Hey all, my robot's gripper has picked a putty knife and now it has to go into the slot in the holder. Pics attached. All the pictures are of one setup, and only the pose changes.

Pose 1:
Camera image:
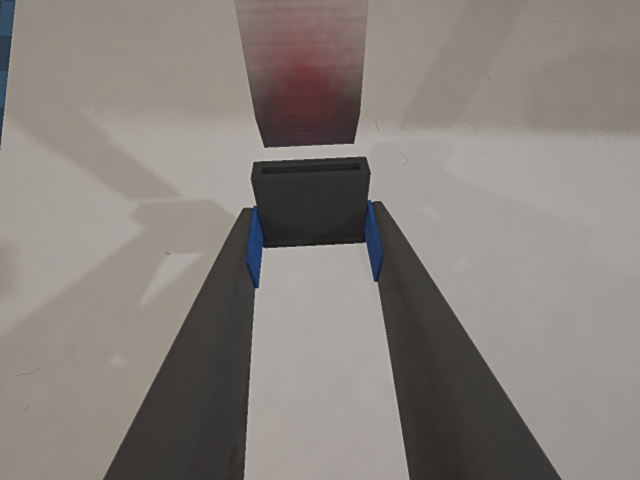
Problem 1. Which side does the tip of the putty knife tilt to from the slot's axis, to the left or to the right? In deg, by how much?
0°
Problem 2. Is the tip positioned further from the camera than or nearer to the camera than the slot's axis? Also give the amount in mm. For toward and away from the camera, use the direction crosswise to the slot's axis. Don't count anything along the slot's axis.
0.0 mm
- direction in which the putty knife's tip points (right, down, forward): [0.02, 0.69, 0.73]
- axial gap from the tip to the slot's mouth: 6.8 mm

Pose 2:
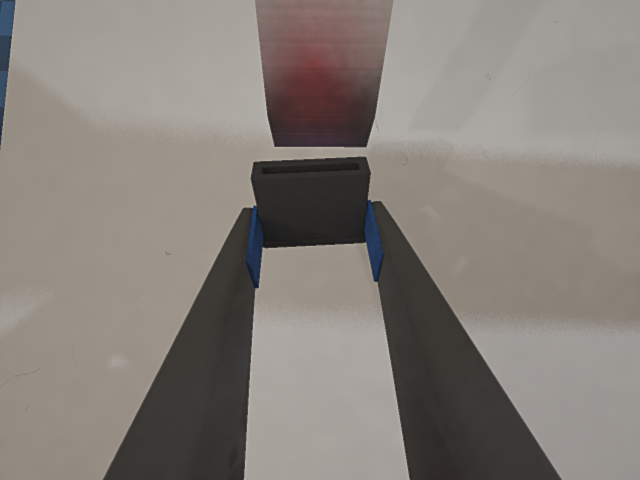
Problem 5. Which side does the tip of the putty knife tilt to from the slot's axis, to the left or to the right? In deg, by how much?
left, 2°
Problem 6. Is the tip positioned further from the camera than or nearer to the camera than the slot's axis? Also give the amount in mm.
nearer, 2.0 mm
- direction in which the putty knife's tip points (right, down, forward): [-0.02, 0.68, 0.73]
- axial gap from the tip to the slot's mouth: 7.5 mm

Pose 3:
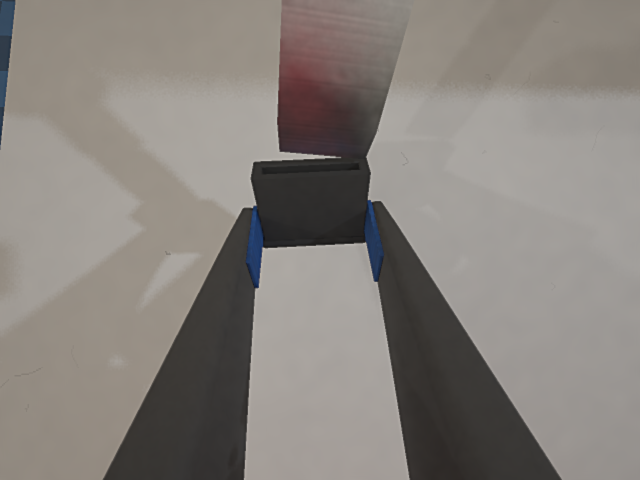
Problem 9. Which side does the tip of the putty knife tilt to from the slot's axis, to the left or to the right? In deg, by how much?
left, 9°
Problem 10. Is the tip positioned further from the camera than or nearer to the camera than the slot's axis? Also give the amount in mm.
further, 0.4 mm
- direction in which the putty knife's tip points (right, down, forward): [-0.14, 0.70, 0.70]
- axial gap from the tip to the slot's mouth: 3.6 mm

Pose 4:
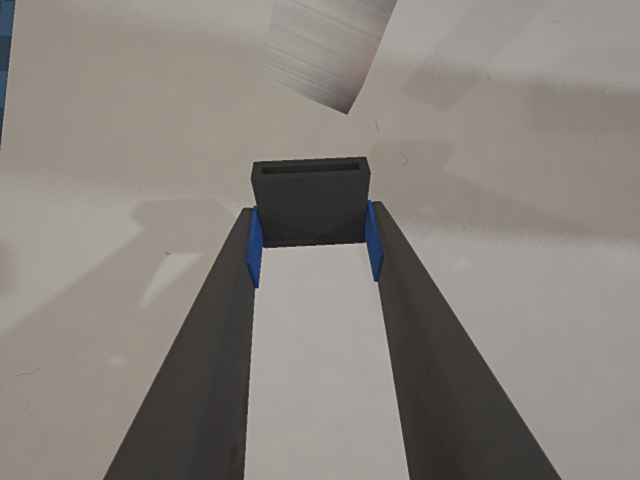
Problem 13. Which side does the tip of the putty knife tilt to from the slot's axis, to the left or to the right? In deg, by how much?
left, 19°
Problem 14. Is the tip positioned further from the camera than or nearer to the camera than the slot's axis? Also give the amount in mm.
further, 9.9 mm
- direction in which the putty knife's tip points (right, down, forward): [-0.31, 0.66, 0.68]
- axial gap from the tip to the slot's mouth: 15.0 mm

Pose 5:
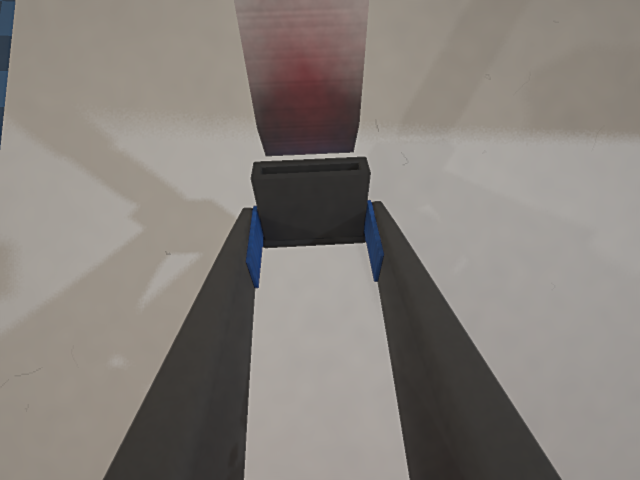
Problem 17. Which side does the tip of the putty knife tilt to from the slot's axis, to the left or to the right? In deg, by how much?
0°
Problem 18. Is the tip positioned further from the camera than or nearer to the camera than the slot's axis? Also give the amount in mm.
nearer, 0.2 mm
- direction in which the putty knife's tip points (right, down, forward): [0.02, 0.69, 0.73]
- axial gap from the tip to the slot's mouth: 4.4 mm

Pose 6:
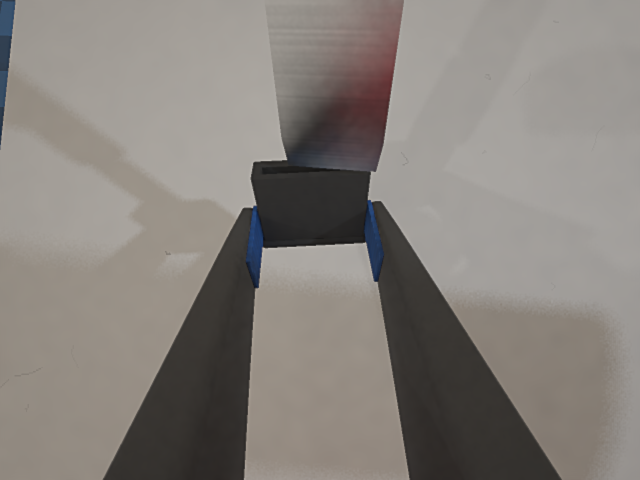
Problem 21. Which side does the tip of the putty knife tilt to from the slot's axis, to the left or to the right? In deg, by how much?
0°
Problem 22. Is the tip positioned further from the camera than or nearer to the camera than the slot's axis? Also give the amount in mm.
nearer, 3.1 mm
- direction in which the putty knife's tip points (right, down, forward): [0.02, 0.69, 0.73]
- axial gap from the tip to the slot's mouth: 1.8 mm

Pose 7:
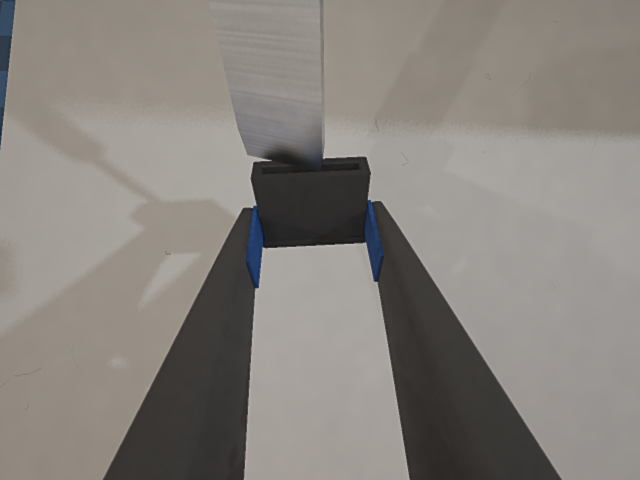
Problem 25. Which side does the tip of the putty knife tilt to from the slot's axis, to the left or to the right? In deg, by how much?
0°
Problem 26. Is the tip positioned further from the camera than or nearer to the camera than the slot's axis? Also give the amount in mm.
further, 3.4 mm
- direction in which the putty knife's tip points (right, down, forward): [0.02, 0.69, 0.73]
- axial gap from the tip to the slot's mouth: 0.1 mm

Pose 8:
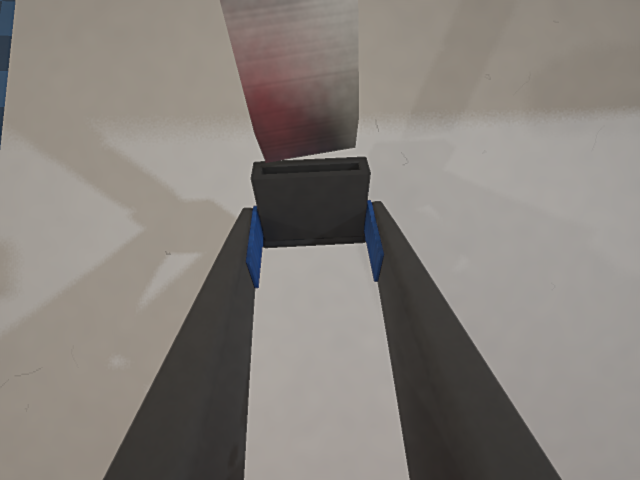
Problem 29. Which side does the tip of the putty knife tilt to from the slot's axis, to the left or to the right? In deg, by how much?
right, 4°
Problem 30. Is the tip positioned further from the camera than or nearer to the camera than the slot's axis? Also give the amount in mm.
nearer, 2.8 mm
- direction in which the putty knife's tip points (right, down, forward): [0.10, 0.71, 0.69]
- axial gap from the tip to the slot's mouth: 5.7 mm
